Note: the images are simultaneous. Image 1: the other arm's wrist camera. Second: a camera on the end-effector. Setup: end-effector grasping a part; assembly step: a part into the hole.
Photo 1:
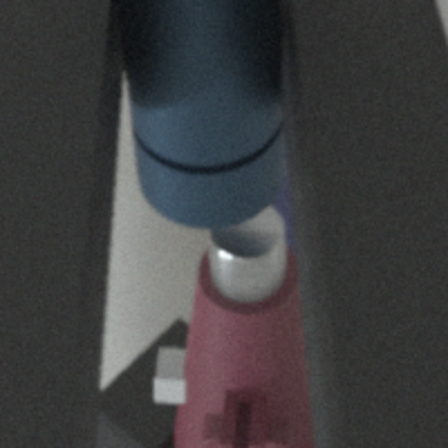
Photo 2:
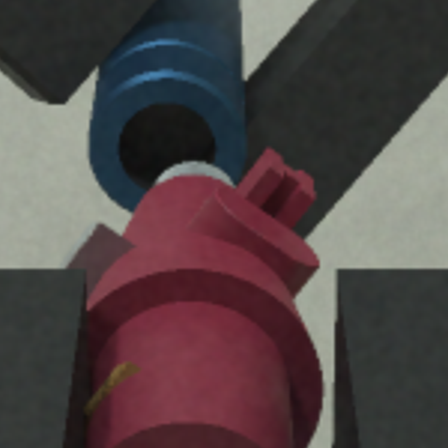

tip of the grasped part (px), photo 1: (246, 228)
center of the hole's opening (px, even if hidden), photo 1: (211, 173)
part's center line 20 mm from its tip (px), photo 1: (253, 372)
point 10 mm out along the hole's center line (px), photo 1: (217, 254)
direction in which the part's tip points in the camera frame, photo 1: [-0.04, -0.73, -0.69]
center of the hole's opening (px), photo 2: (167, 149)
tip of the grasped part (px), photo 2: (194, 202)
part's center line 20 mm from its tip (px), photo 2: (191, 322)
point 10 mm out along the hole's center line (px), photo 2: (164, 200)
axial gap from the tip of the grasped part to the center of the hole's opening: 7 mm
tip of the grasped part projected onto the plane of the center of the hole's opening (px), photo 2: (194, 169)
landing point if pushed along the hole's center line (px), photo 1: (243, 174)
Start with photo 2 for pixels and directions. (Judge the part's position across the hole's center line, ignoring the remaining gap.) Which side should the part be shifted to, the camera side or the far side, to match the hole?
The camera side, 1 mm.
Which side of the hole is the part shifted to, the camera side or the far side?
The far side, 1 mm.
